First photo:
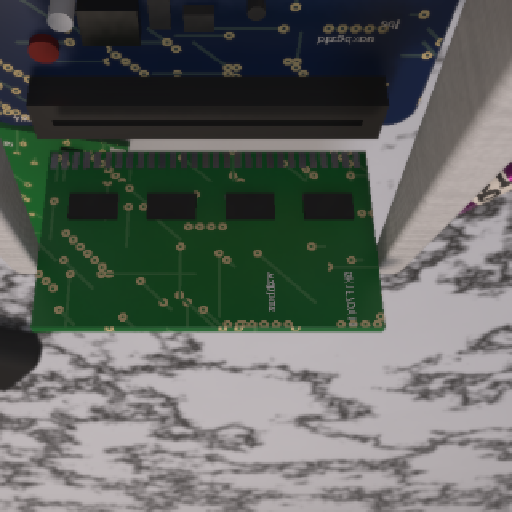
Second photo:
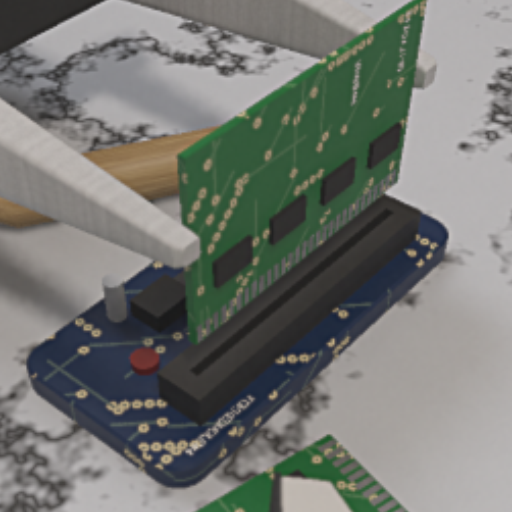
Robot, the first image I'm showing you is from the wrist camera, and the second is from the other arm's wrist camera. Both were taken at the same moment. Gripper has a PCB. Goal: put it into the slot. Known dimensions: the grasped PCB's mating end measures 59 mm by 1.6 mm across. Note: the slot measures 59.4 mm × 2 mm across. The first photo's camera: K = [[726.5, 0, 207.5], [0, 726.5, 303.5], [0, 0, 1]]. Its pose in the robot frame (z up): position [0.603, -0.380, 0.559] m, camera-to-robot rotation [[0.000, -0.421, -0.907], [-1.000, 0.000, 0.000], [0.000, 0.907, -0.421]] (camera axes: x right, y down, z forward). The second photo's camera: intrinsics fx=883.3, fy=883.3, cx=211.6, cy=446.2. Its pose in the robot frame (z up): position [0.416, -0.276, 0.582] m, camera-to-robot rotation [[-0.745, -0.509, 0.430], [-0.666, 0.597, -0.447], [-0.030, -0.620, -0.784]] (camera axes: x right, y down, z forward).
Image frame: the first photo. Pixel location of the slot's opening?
x=207, y=123
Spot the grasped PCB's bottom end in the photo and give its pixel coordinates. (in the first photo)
x=207, y=153
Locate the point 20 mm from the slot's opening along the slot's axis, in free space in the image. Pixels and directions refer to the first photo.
x=207, y=212
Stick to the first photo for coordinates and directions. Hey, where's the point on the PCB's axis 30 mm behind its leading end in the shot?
x=208, y=297
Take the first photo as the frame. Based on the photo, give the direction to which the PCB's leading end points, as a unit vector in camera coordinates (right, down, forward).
[0.00, -0.91, 0.42]
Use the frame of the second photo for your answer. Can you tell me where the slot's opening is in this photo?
x=299, y=285
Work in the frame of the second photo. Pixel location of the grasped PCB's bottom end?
x=301, y=256
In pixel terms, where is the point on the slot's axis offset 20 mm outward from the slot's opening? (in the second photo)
x=305, y=196
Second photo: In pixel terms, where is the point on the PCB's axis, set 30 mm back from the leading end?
x=311, y=104
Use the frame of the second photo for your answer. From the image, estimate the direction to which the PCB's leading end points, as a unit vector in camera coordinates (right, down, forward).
[0.03, 0.62, 0.78]
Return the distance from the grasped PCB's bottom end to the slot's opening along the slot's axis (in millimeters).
7.0 mm
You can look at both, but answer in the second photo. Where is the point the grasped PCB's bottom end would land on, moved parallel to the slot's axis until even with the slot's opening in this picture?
x=299, y=285
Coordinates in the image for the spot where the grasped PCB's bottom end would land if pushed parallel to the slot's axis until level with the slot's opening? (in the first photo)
x=207, y=123
